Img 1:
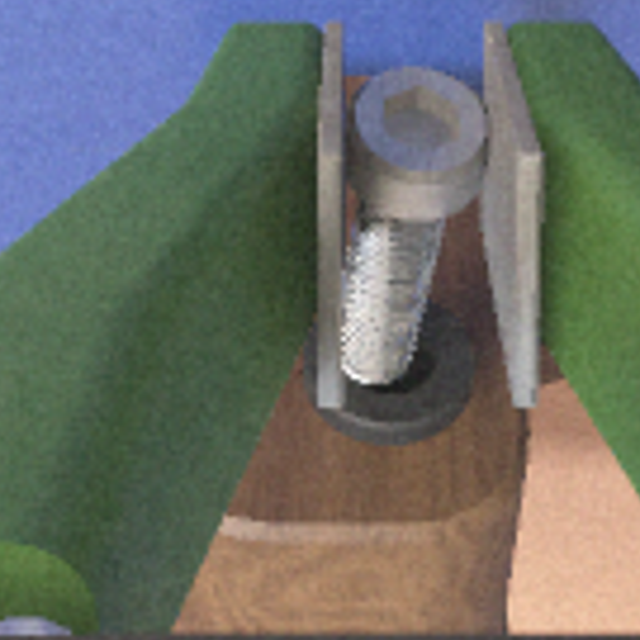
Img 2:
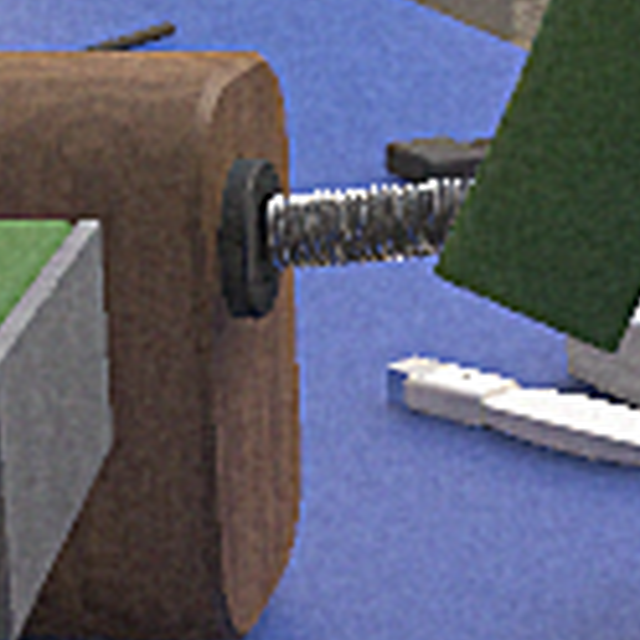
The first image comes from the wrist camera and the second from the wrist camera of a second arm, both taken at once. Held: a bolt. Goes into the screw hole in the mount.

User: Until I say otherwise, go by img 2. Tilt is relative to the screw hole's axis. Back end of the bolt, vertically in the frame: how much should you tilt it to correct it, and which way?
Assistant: 6°, down
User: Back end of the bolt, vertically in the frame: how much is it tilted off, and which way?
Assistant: 6°, up
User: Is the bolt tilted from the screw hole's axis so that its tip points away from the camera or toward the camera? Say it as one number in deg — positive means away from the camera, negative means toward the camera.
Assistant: +6
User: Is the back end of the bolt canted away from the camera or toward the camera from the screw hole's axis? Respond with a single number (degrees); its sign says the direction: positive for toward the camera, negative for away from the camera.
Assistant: +6
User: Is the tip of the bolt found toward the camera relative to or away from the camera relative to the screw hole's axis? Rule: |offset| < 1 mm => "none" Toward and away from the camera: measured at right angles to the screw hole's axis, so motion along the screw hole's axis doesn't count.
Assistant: Away
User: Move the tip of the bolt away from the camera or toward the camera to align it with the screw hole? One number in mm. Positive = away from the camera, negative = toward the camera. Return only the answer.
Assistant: -1.6
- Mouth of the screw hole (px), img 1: [389, 354]
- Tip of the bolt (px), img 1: [372, 349]
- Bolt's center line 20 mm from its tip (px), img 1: [397, 229]
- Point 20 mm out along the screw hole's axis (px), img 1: [397, 212]
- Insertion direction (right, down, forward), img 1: [-0.03, 0.78, 0.62]
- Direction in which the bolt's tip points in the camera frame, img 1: [-0.11, 0.69, 0.71]
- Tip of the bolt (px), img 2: [277, 234]
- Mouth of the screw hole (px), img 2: [266, 238]
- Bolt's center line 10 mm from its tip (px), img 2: [368, 225]
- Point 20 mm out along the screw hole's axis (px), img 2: [457, 240]
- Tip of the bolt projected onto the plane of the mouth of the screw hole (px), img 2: [270, 234]
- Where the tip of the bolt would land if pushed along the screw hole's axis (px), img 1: [371, 354]
